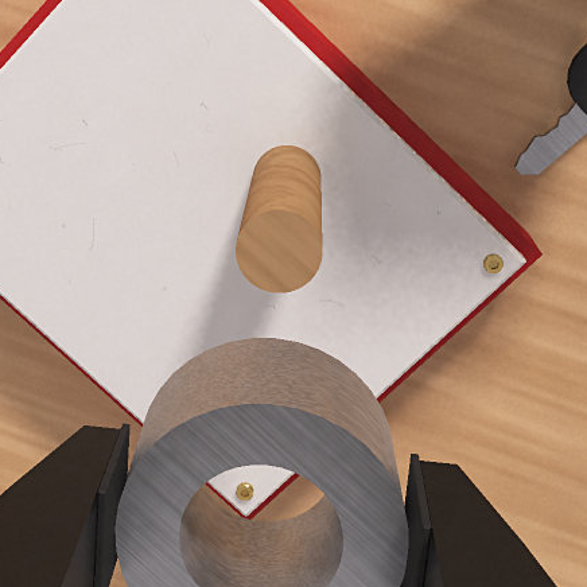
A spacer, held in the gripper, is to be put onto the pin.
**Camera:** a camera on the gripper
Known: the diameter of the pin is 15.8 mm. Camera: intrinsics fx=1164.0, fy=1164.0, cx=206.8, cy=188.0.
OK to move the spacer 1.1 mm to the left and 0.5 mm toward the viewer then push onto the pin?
Yes. It's already straight, so go ahead.

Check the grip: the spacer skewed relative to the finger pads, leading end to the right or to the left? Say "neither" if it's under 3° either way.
neither

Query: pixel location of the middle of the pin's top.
(278, 251)

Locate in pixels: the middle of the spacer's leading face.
(265, 456)

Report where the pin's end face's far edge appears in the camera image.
(274, 292)

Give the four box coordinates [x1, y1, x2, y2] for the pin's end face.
[235, 210, 322, 292]

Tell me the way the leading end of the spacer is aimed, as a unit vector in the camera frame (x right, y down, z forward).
[0.07, -0.22, 0.97]

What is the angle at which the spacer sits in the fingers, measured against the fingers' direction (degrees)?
2

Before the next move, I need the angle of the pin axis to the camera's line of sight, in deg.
17

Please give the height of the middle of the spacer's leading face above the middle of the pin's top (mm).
80.1

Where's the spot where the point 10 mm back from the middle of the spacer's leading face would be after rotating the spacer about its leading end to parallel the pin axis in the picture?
(261, 499)

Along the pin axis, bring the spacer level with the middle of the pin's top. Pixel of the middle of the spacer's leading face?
(284, 255)

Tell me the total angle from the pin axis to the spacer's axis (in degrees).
1
